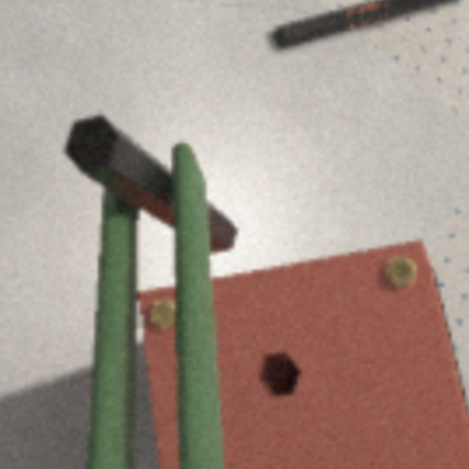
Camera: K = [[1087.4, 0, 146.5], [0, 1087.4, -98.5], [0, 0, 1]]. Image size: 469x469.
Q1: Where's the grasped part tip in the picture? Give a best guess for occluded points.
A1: (219, 234)

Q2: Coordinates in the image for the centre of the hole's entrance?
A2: (278, 374)

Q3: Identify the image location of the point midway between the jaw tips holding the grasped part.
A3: (155, 171)

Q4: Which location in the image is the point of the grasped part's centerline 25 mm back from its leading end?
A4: (189, 212)

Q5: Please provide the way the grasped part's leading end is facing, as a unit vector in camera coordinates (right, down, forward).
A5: [0.27, 0.41, 0.87]

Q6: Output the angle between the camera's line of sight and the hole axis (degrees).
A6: 9°

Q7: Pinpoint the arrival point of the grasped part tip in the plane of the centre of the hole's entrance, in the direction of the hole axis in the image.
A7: (244, 252)

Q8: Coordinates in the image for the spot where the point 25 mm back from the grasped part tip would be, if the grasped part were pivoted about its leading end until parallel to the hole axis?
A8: (189, 212)

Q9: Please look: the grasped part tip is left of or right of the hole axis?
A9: left

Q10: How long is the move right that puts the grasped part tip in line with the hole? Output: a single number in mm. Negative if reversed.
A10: +5.9

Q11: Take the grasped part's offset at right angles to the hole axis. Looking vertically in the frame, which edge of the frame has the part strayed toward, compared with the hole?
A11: The top edge

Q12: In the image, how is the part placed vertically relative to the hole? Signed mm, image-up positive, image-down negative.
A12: +23.8 mm

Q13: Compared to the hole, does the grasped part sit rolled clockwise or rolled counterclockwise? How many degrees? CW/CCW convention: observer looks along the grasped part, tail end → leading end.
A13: counterclockwise, 3°

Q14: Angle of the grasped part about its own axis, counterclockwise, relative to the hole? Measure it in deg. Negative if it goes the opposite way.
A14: +3
